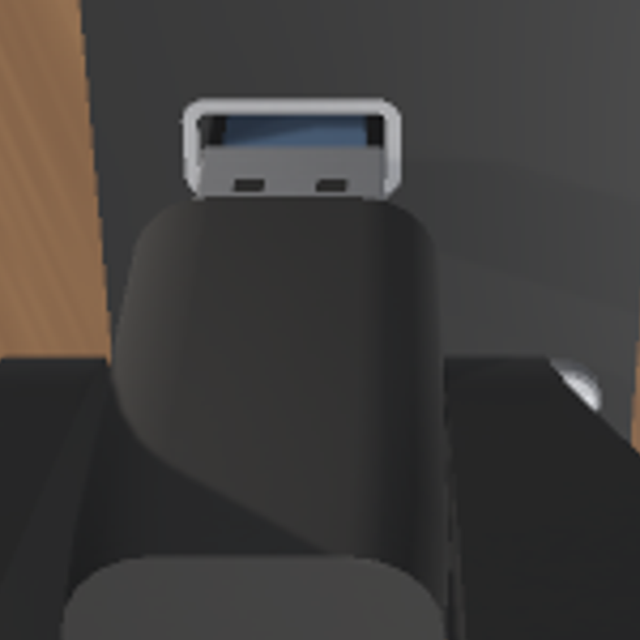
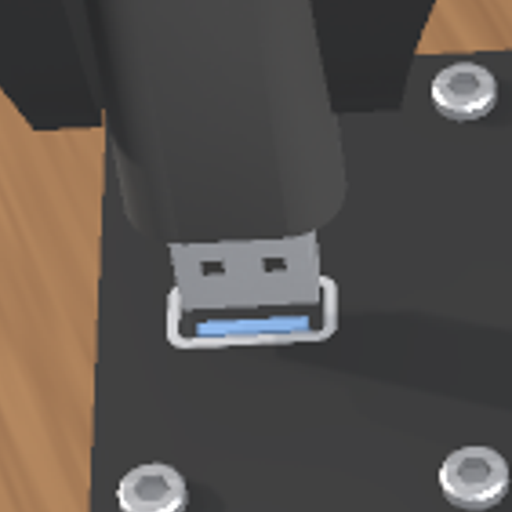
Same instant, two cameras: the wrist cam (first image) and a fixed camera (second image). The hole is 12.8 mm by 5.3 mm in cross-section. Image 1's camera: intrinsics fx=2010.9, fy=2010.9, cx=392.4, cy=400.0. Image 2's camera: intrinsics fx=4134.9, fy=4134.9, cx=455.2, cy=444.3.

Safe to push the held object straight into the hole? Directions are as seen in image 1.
Yes. It's lined up and straight, so push it straight in.
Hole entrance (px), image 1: (292, 148)
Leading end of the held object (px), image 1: (294, 176)
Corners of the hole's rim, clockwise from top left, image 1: (196, 113), (386, 113), (386, 183), (200, 183)
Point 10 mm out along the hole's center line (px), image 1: (286, 219)
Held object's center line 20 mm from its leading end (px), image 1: (280, 334)
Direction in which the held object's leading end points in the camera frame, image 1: [0.00, -0.56, 0.83]
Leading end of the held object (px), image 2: (251, 287)
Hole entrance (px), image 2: (251, 311)
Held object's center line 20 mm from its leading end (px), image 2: (225, 135)
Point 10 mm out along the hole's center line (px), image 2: (239, 238)
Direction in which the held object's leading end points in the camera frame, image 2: [0.07, 0.60, 0.80]
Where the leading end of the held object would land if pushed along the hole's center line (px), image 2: (255, 313)
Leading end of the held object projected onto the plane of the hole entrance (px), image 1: (297, 151)

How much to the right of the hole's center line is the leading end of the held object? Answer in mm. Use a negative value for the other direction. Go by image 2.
0.3
